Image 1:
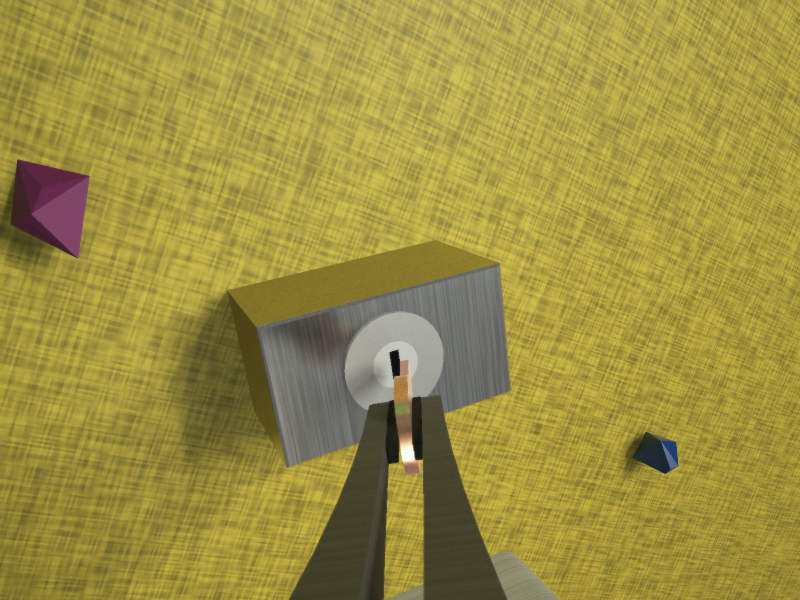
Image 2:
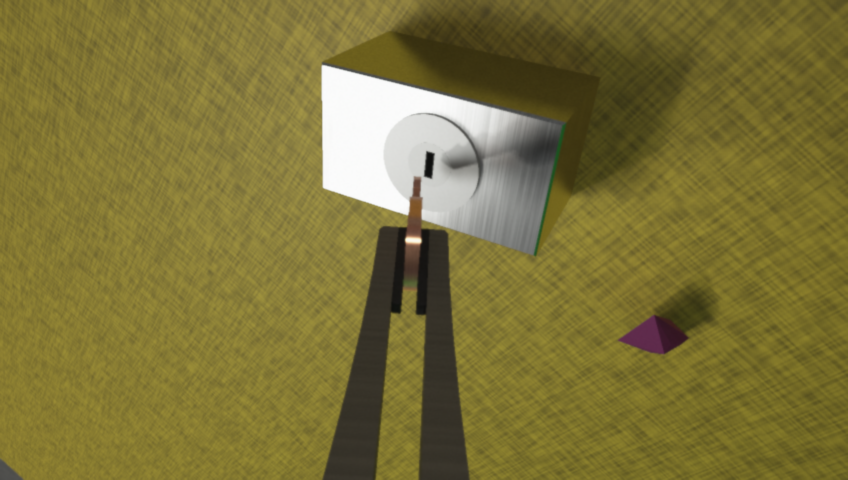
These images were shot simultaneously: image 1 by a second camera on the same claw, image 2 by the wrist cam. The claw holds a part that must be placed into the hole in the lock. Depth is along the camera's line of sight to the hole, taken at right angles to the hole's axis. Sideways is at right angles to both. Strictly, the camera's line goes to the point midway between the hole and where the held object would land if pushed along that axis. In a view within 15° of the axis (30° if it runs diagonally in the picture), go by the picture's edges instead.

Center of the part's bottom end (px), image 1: (406, 369)
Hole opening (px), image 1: (395, 364)
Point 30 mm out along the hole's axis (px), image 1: (443, 403)
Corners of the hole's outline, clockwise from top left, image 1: (389, 352), (398, 349), (402, 376), (393, 379)
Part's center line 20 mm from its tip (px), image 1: (406, 401)
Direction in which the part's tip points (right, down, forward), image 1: [0.00, -0.30, 0.95]
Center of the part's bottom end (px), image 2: (417, 180)
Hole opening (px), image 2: (429, 165)
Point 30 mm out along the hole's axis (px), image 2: (380, 209)
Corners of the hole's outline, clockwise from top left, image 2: (426, 150), (435, 153), (432, 179), (423, 176)
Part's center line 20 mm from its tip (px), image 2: (414, 217)
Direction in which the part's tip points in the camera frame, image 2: [0.02, -0.57, 0.82]
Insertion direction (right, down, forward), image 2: [0.43, -0.48, 0.77]
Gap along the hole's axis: 8.0 mm
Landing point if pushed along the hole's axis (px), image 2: (429, 169)
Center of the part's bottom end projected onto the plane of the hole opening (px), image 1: (394, 360)
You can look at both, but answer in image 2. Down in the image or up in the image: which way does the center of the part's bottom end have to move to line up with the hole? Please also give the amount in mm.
0.9 mm up
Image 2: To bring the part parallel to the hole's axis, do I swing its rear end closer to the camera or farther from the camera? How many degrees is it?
14 degrees farther
